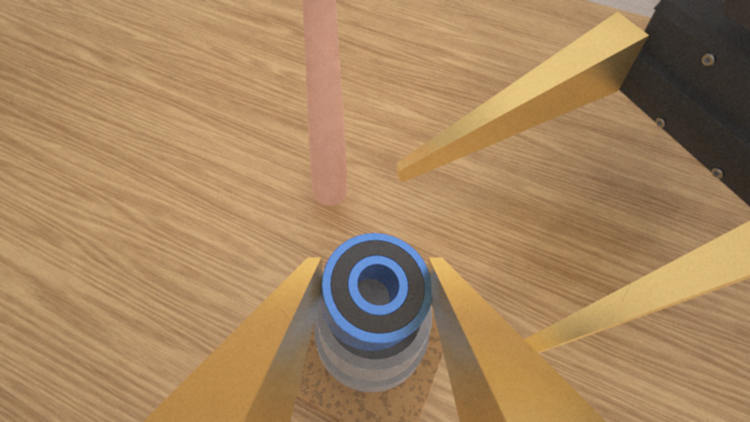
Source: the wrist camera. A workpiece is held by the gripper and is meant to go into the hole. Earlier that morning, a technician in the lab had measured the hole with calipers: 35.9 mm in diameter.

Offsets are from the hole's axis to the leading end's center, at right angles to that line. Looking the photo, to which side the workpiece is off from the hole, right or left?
Left
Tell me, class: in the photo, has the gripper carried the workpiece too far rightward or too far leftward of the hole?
It has carried it too far leftward.
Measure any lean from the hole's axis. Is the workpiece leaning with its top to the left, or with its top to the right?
Top to the right
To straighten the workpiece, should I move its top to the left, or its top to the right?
Top to the left
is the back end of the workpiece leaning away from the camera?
no
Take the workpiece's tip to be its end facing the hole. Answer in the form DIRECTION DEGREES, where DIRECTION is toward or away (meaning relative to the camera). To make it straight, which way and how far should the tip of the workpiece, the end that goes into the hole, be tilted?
toward 6
